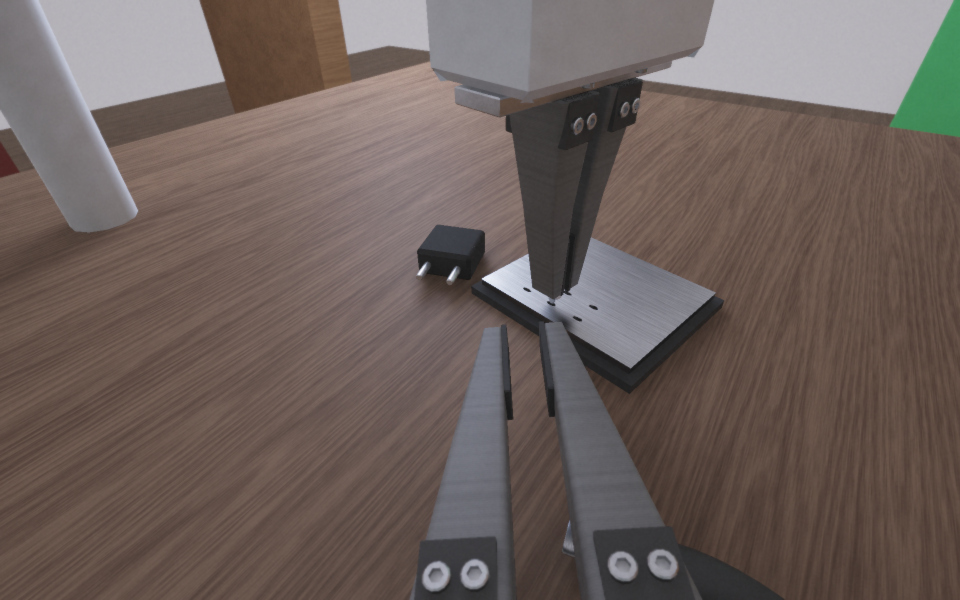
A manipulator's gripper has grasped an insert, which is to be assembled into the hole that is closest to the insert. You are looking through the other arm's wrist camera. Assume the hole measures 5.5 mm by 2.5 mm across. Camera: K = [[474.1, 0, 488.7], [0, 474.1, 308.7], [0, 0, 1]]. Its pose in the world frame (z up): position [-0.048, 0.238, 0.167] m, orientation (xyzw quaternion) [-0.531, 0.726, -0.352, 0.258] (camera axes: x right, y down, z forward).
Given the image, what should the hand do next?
It's lined up and straight, so slide it straight in.
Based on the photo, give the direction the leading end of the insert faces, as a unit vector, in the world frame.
[0.00, 0.00, -1.00]
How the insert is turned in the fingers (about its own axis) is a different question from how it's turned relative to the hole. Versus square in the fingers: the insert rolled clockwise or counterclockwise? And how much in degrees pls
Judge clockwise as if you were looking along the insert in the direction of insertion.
Hard to tell from this view: probably between 30° clockwise and 13° counterclockwise. A closer look or another angle would help.
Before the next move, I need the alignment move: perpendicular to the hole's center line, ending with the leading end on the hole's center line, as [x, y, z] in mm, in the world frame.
[-0.1, 0.1, 0.0]
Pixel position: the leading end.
(551, 302)
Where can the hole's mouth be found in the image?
(551, 303)
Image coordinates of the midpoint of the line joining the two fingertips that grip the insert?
(554, 287)
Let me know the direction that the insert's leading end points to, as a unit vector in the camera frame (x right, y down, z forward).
[0.00, 0.79, 0.62]
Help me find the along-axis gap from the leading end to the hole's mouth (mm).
0.6
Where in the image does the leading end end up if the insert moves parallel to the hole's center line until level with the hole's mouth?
(551, 303)
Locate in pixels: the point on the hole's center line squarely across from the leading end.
(551, 302)
